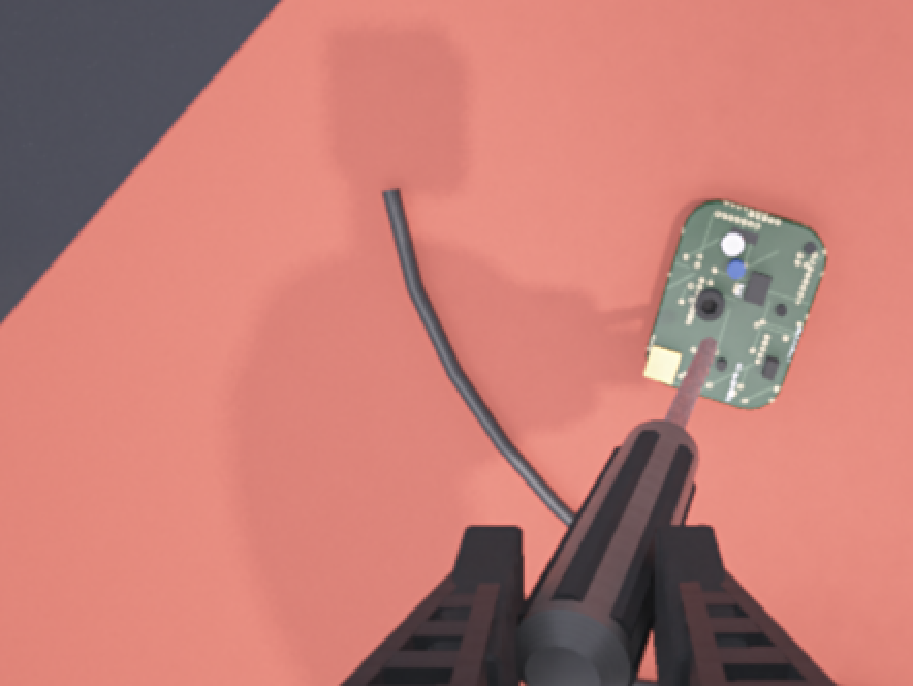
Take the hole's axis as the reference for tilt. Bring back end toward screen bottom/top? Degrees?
Toward screen top, 3°
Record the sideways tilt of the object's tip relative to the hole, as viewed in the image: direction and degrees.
Right, 5°
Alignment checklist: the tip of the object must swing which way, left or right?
left
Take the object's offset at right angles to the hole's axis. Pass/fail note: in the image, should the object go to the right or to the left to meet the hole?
To the left
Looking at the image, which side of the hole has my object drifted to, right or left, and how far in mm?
Right, 2 mm
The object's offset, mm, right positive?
2 mm
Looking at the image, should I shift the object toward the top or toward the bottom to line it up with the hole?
Shift it toward the top of the image.
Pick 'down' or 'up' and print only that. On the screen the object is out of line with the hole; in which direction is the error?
down
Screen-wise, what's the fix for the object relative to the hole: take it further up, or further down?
Take it further up on the screen.
